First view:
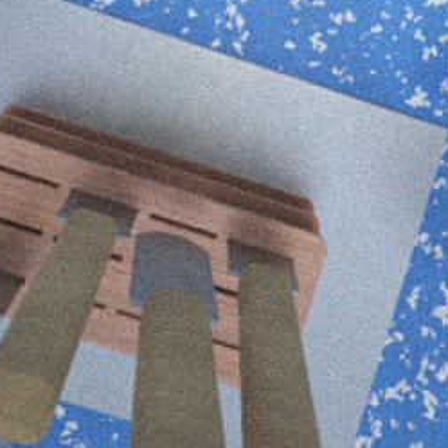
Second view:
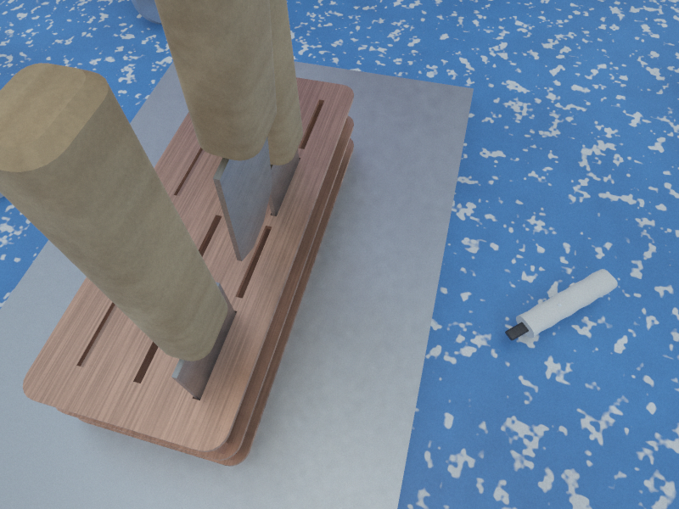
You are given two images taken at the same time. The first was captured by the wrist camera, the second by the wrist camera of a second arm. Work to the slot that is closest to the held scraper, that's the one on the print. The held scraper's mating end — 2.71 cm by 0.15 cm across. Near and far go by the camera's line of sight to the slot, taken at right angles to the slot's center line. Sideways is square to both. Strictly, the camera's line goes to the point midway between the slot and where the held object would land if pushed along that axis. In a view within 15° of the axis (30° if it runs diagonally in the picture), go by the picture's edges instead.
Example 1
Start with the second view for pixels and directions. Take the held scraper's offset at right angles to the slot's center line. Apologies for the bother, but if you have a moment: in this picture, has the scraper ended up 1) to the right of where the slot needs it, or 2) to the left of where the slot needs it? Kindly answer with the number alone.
1
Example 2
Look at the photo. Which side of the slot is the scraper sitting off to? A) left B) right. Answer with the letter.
B
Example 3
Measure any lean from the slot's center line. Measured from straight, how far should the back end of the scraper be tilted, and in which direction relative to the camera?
7.4°, away from the camera
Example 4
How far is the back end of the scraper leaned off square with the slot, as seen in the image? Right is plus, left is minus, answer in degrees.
3.3°
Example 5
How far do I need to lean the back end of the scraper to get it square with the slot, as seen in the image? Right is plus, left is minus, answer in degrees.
-3.3°
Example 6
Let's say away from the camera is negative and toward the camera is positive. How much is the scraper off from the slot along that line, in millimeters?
-2.1 mm
